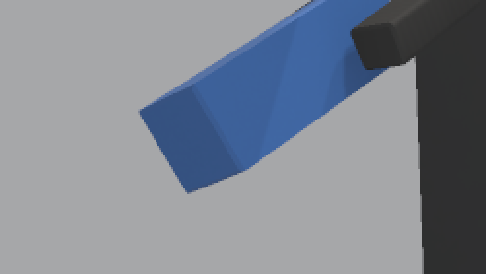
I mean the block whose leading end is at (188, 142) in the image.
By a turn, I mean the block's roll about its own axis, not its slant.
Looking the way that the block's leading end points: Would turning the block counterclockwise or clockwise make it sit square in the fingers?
counterclockwise
